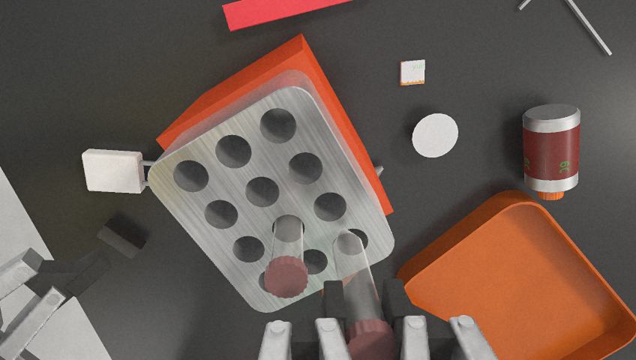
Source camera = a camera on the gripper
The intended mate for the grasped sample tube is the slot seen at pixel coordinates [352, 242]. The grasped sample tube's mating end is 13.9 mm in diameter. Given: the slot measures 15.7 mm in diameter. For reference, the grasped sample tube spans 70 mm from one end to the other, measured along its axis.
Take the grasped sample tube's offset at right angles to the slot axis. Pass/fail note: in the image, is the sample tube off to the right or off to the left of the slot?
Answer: Off to the left
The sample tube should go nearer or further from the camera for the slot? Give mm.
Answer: Further, 10 mm.
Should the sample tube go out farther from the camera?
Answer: Yes
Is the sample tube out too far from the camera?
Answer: No
